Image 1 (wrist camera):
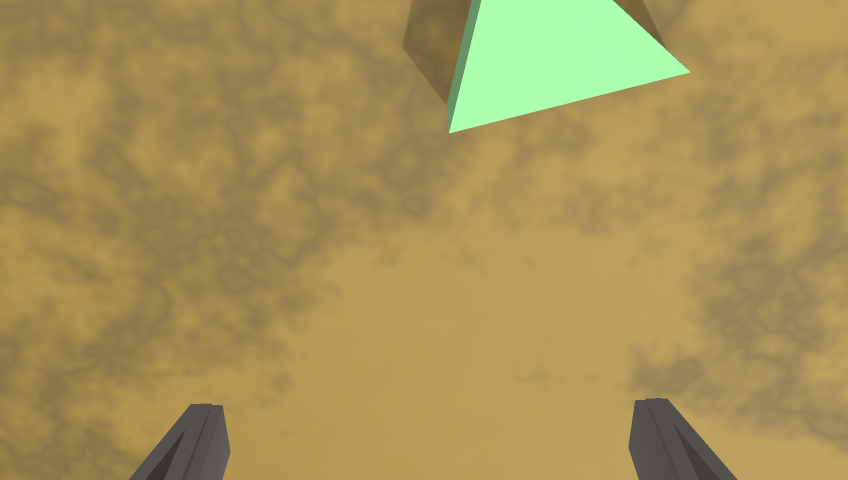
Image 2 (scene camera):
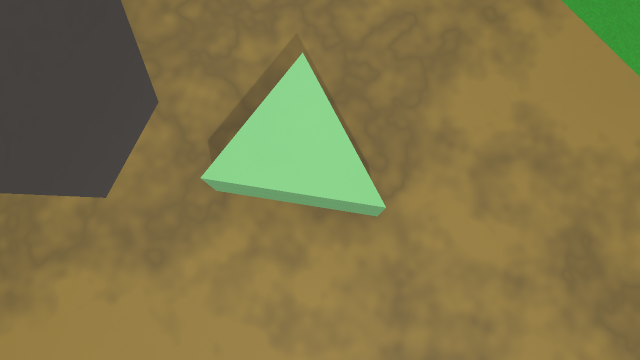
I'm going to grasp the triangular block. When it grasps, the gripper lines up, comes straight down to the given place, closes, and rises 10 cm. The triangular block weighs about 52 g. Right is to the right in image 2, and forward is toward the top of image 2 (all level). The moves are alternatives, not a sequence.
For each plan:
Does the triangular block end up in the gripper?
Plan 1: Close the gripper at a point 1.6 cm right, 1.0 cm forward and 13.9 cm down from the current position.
No
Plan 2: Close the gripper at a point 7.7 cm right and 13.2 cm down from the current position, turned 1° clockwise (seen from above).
No
